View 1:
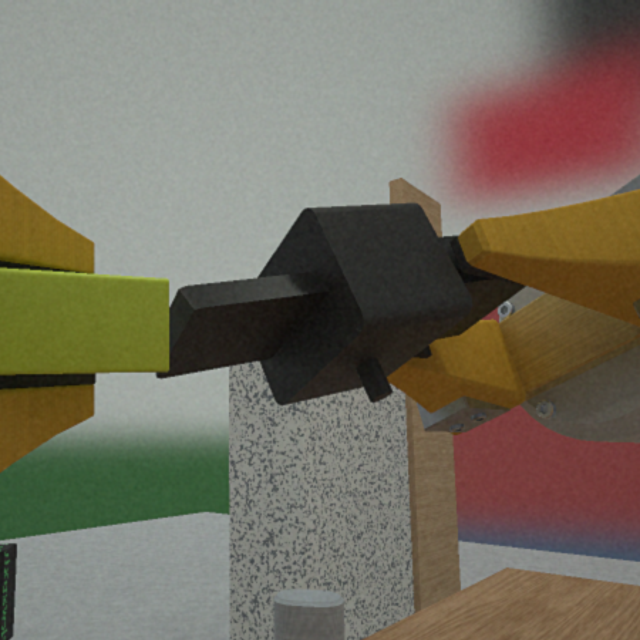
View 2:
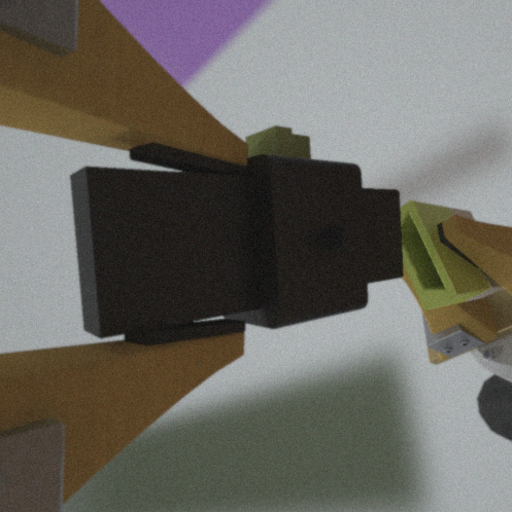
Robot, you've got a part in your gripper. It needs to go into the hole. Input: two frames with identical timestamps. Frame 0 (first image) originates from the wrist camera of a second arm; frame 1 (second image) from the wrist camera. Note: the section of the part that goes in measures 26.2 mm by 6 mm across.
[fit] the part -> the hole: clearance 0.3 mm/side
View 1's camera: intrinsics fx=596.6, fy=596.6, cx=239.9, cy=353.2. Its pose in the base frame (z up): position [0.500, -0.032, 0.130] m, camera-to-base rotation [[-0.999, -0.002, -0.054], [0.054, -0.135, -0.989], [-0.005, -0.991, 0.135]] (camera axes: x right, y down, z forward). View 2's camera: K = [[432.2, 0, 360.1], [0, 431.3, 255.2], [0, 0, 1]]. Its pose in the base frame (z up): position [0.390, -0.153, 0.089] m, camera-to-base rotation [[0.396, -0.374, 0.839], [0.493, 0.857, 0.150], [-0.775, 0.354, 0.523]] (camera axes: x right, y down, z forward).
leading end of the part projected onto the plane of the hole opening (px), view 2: x=409, y=234
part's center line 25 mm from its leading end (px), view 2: x=331, y=237
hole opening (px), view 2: x=418, y=254
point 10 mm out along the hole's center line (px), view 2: x=401, y=254
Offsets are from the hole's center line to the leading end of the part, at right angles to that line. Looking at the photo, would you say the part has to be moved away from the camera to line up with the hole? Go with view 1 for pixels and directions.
No
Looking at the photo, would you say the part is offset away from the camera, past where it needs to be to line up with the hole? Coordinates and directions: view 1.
Yes
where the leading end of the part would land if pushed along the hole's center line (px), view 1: x=118, y=331
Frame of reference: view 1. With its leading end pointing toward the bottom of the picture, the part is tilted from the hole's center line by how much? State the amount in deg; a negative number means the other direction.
9
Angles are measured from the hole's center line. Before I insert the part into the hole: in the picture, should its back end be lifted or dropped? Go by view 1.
Dropped
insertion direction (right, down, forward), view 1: [-0.89, 0.00, -0.46]
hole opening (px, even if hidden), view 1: x=130, y=329
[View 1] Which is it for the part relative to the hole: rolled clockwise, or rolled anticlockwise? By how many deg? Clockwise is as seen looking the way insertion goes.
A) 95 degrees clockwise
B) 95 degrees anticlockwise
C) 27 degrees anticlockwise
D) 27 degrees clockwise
D
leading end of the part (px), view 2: x=394, y=234
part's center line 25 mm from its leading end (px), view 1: x=289, y=315
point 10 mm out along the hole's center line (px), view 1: x=190, y=330
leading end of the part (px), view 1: x=168, y=332
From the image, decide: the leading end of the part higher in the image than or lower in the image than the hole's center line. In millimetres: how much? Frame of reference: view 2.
6.2 mm higher
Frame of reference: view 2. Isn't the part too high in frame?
Yes
